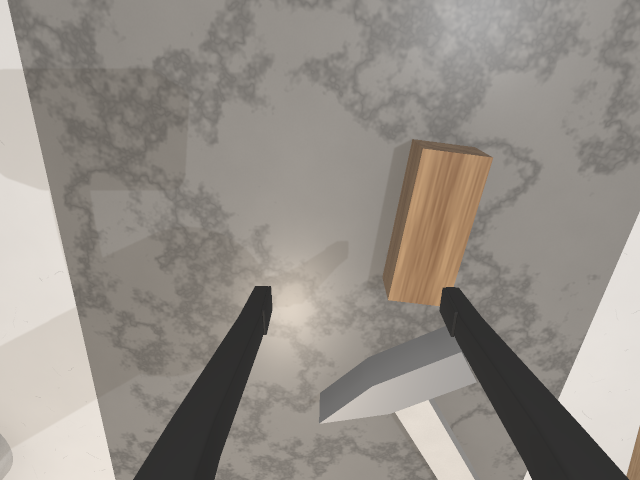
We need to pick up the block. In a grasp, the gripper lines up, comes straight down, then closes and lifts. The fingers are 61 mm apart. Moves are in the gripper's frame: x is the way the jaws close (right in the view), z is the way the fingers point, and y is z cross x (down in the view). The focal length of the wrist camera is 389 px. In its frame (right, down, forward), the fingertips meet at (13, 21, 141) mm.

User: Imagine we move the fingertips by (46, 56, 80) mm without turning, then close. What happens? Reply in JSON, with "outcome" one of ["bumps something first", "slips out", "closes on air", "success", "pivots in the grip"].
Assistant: {"outcome": "closes on air"}

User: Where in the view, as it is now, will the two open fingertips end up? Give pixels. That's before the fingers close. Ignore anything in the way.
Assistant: (370, 304) and (471, 305)

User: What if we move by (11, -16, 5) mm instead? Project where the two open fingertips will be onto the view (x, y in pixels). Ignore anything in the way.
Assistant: (300, 252) and (472, 253)

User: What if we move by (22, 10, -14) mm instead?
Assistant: (333, 345) and (514, 347)

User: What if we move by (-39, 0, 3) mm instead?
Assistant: (169, 292) and (332, 293)

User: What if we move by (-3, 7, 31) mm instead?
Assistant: (275, 271) and (413, 272)

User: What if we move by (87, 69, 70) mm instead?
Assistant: (438, 332) and (542, 333)

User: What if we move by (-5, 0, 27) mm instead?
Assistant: (269, 263) and (412, 264)

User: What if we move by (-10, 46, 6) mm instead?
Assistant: (256, 381) and (400, 383)

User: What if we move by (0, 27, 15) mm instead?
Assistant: (280, 332) and (423, 333)
